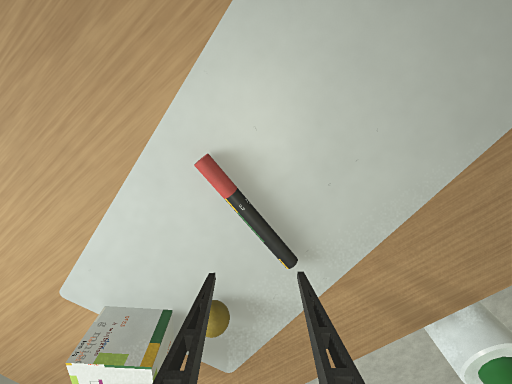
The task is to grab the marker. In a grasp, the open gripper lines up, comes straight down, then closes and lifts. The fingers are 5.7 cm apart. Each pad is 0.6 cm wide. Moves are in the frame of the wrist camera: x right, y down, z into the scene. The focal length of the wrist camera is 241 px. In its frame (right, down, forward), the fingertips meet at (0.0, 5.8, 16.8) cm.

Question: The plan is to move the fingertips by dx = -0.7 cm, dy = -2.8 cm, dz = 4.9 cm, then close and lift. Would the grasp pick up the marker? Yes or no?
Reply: No

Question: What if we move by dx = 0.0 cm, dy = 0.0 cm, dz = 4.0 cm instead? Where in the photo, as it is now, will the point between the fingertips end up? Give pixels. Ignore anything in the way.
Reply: (256, 259)

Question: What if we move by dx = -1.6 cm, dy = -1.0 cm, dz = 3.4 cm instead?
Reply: (237, 249)

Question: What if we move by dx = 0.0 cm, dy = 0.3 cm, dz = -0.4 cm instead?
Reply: (256, 282)

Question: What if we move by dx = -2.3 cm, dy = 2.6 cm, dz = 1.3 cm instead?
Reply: (225, 303)

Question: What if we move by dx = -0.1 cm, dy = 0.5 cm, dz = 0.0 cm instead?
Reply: (254, 282)

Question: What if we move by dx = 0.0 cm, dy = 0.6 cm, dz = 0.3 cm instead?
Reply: (256, 281)
